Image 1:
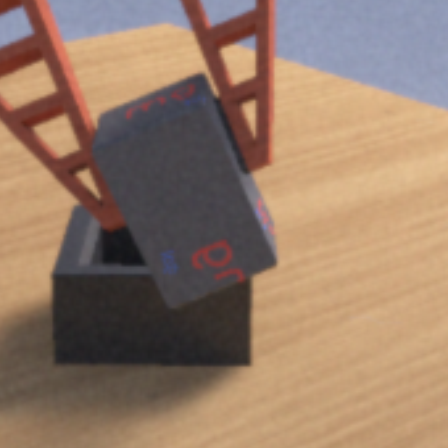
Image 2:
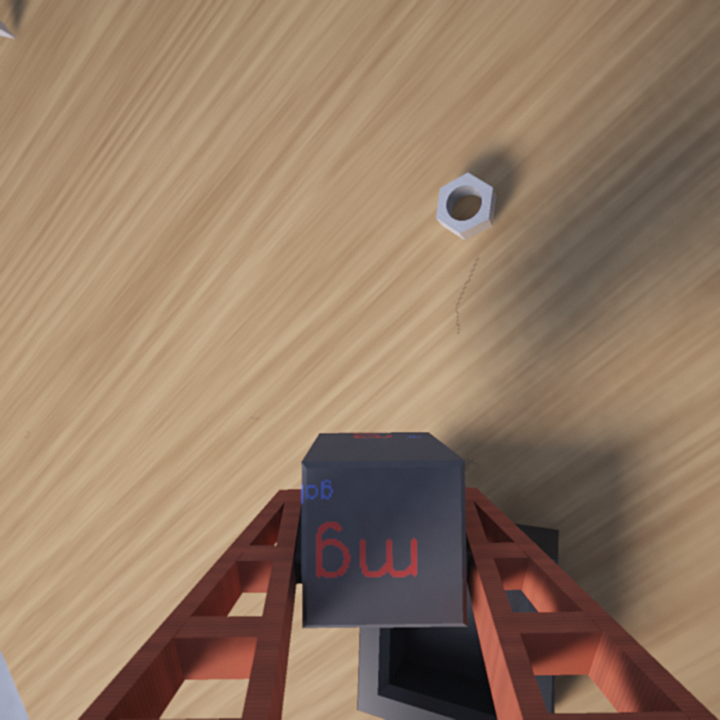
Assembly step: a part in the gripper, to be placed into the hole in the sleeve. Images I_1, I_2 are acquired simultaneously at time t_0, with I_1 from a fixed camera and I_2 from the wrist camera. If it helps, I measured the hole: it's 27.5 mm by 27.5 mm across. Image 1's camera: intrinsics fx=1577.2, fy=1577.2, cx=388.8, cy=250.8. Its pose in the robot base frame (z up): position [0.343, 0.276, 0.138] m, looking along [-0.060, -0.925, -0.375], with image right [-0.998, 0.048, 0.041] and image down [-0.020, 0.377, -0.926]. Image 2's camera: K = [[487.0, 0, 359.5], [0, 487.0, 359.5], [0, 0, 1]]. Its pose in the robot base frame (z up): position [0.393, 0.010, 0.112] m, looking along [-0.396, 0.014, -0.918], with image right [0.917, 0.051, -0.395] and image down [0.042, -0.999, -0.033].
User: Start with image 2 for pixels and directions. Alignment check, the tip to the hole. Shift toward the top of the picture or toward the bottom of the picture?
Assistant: down
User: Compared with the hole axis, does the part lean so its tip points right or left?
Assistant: left
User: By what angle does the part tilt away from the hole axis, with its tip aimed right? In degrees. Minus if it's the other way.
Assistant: -24
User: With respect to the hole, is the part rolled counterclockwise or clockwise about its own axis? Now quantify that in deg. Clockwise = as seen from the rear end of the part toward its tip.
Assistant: counterclockwise, 2 deg
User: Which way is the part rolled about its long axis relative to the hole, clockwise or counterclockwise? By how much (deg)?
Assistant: counterclockwise, 2 deg
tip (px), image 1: x=224, y=266
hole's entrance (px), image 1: x=158, y=238
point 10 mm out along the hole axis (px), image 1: x=157, y=195
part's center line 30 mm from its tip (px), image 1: x=161, y=134
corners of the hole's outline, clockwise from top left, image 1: x=100, y=215, x=222, y=216, x=219, y=263, x=87, y=261
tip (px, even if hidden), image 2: x=374, y=486
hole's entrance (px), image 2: x=448, y=641
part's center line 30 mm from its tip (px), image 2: x=382, y=532
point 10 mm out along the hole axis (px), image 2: x=437, y=667
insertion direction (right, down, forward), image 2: [0.39, 0.03, 0.92]
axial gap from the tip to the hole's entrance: 7 mm
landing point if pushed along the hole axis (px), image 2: x=385, y=480
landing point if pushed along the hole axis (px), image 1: x=224, y=298
